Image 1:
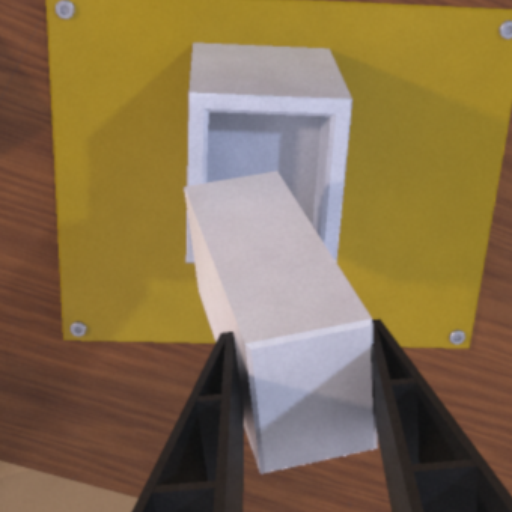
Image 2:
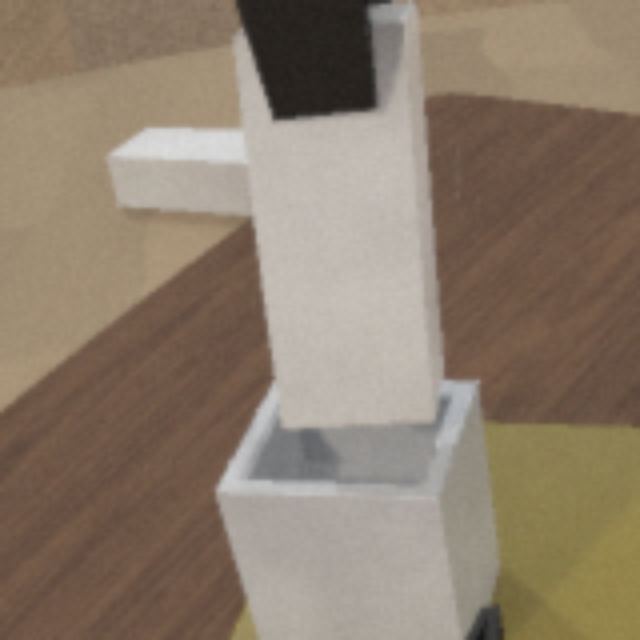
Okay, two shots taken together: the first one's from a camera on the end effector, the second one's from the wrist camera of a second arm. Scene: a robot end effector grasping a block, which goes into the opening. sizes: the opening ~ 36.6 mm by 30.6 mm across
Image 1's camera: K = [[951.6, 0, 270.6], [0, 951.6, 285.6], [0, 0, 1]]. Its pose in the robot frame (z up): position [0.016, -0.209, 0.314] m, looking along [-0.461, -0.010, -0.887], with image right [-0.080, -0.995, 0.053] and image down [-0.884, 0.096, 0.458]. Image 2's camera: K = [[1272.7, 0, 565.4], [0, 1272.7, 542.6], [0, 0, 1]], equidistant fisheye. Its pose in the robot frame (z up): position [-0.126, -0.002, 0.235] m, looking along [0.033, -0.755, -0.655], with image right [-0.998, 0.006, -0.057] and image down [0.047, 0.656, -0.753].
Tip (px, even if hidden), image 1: (236, 231)
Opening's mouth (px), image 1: (266, 184)
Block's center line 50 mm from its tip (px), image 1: (283, 332)
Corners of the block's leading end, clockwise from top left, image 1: (187, 188), (273, 173), (282, 271), (201, 286)
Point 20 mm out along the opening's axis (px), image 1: (270, 215)
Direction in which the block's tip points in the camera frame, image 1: [-0.22, -0.46, 0.86]
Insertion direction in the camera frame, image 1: [-0.05, -0.46, 0.89]
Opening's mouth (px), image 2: (350, 433)
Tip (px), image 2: (366, 402)
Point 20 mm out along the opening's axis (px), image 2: (334, 351)
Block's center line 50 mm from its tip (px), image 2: (340, 151)
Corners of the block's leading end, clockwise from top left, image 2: (307, 383), (440, 377), (431, 423), (288, 429)
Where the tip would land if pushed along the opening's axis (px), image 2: (376, 456)
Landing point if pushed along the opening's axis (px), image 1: (235, 210)

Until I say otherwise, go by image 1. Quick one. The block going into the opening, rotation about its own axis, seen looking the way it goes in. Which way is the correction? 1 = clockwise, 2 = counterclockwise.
1

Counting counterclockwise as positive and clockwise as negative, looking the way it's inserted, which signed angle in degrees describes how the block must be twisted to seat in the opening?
-8°

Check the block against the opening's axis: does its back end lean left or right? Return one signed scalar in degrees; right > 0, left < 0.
+10

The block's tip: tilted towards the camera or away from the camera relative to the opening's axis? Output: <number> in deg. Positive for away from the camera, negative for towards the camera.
-1

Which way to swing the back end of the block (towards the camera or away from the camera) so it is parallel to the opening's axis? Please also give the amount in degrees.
Towards, 1 degree

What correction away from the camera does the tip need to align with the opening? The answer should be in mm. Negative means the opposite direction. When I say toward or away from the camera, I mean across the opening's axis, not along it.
-6.5

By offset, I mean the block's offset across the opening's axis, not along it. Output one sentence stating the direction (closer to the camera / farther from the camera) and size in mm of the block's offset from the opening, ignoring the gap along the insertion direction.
The block is 6.5 mm farther from the camera.
